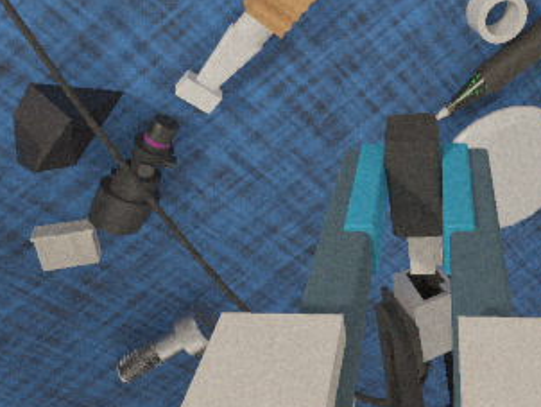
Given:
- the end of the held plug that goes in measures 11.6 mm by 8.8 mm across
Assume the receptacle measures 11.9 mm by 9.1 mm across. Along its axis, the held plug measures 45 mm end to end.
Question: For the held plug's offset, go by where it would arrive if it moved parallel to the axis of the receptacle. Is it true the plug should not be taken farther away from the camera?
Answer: Yes
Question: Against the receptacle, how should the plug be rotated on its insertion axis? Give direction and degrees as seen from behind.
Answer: Anticlockwise 29°
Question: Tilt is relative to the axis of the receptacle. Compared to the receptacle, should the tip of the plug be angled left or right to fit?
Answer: Left.
